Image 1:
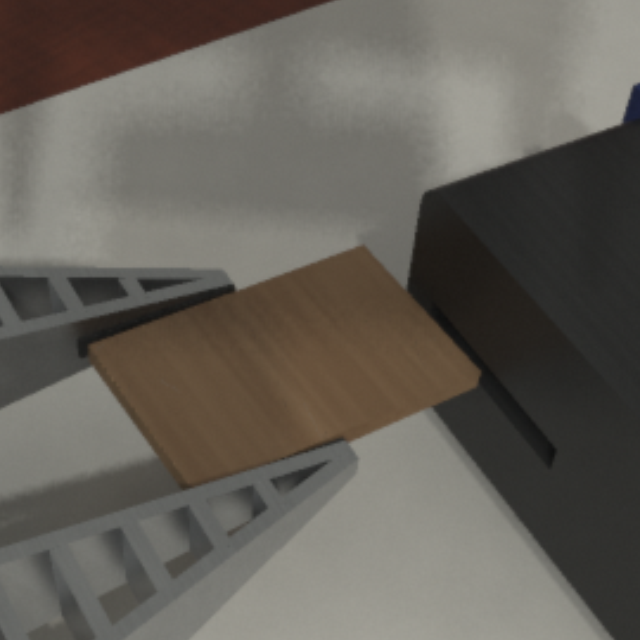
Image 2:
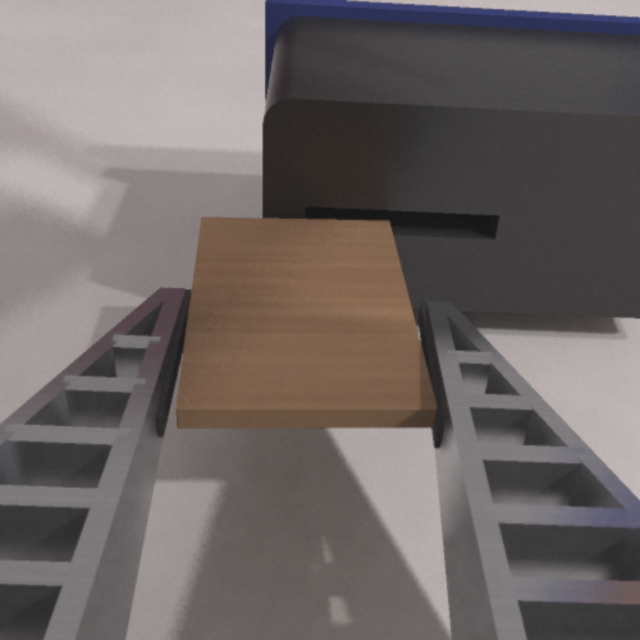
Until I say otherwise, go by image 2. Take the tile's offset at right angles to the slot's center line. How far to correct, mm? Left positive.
-21.1 mm

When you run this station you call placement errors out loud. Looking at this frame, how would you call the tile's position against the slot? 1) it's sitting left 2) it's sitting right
1

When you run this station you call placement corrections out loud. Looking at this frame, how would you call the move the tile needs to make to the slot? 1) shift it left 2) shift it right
2

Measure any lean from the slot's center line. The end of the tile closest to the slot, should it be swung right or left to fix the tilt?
It should be swung right.

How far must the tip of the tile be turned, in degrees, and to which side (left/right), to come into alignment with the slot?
4 degrees, right

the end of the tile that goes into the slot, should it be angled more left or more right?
right

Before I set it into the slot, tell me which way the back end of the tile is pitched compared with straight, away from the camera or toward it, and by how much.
Toward the camera by 3°
